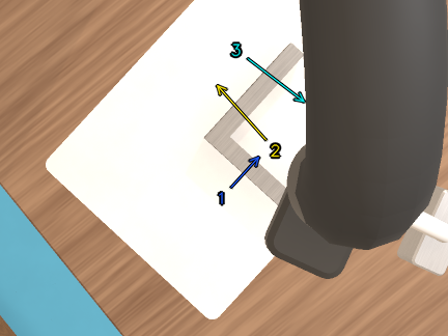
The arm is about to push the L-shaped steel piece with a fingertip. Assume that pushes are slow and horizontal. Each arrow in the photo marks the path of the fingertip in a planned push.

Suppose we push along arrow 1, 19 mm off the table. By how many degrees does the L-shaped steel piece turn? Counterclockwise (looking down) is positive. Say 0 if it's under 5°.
13
